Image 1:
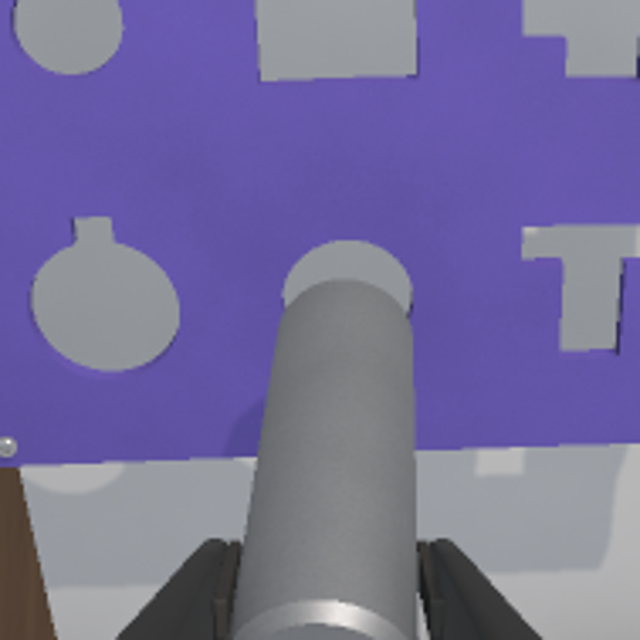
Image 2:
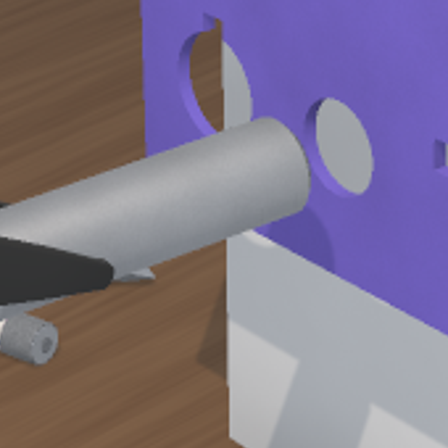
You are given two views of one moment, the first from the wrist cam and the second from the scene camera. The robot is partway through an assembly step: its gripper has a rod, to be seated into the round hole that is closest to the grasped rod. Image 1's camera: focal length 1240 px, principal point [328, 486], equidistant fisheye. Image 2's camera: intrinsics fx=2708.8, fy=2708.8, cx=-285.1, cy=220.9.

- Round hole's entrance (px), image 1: [348, 300]
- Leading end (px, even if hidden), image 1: [345, 334]
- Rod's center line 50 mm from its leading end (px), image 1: [334, 490]
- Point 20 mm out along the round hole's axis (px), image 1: [349, 346]
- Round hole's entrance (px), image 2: [337, 148]
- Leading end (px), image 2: [284, 163]
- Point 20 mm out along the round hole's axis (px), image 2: [274, 170]
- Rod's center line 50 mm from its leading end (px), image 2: [116, 223]
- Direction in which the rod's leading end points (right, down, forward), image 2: [0.89, -0.30, 0.34]
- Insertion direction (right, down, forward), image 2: [0.87, -0.28, 0.39]
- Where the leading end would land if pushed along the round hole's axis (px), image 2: [335, 145]
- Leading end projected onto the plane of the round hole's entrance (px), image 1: [344, 298]

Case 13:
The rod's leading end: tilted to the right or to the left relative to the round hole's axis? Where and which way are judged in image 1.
Right

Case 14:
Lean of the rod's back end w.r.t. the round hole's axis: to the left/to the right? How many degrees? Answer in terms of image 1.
Left, 3°
